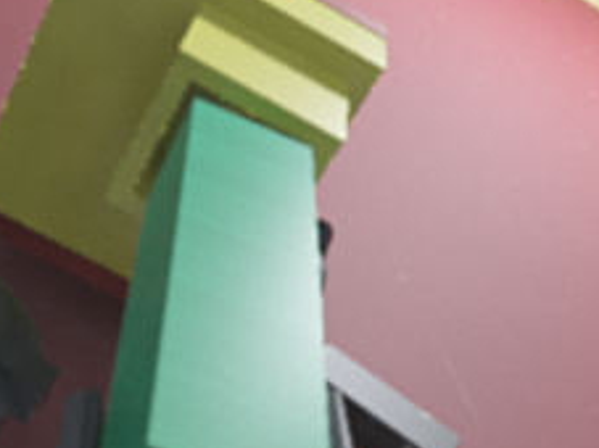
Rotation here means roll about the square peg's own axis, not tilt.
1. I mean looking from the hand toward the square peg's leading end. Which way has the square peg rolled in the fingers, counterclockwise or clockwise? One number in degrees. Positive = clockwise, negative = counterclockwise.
25
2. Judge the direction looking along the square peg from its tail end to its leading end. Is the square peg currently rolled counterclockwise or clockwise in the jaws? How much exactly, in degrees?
25° clockwise
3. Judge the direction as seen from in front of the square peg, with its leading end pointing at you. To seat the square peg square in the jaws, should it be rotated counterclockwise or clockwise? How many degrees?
25° clockwise
